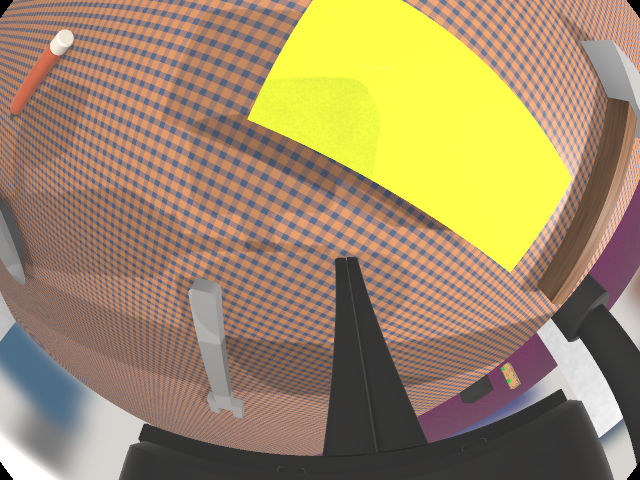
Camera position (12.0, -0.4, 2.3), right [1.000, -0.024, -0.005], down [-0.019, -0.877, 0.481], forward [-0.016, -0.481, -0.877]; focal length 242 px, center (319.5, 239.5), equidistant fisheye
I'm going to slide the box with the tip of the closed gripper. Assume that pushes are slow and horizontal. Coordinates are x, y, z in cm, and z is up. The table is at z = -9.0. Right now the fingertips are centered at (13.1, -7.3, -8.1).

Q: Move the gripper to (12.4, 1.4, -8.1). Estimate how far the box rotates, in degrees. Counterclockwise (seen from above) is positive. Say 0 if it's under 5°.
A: -25
